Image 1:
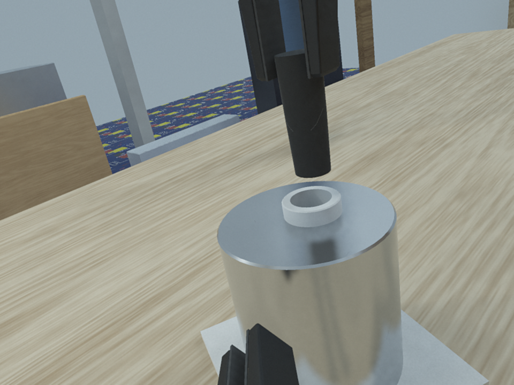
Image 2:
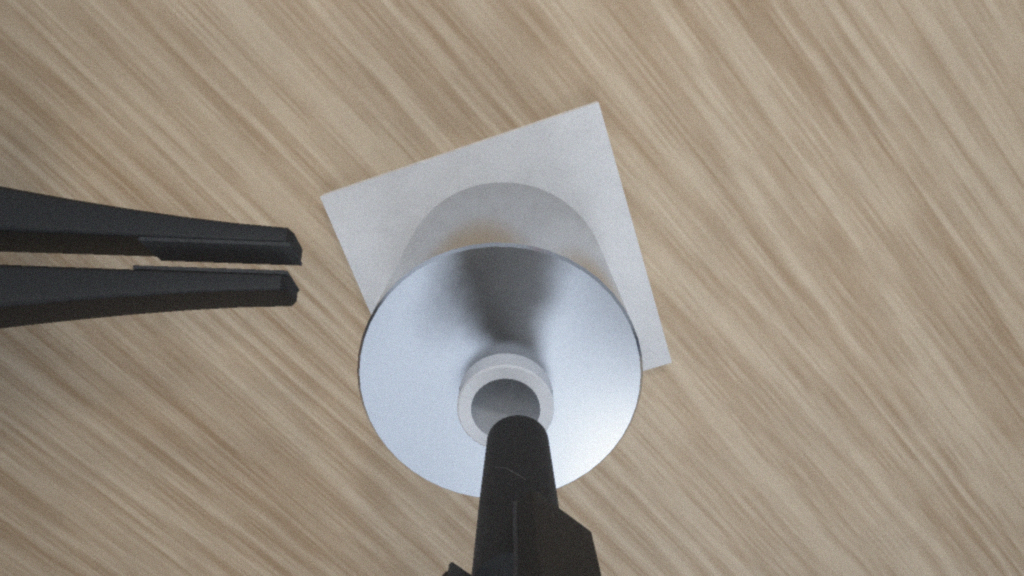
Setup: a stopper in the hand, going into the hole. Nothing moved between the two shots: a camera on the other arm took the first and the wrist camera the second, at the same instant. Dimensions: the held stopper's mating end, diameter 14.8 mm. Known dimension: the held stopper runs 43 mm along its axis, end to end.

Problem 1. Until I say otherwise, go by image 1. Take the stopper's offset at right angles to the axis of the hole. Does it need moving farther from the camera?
No.
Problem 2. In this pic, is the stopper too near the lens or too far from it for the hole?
Too far
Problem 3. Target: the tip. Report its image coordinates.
(313, 170)
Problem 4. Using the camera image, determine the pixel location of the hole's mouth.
(310, 197)
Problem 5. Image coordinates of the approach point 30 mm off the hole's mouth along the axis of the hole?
(300, 119)
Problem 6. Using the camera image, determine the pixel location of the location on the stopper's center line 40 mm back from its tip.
(298, 59)
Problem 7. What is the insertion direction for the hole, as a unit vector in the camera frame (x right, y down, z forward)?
[0.17, 0.90, 0.39]
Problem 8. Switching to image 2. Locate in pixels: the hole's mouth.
(505, 409)
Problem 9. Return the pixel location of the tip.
(517, 442)
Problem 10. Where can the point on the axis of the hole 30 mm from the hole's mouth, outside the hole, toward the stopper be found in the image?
(504, 491)
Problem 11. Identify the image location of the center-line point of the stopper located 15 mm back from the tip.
(518, 484)
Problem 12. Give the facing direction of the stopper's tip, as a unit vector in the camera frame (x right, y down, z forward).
[0.00, -0.34, 0.94]
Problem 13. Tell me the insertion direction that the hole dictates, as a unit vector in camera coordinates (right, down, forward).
[0.00, -0.34, 0.94]
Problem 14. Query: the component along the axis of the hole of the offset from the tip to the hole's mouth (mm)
9.4 mm
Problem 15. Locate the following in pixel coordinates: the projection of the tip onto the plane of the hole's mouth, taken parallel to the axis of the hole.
(517, 419)
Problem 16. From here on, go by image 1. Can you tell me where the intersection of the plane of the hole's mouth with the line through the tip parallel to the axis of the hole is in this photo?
(316, 193)
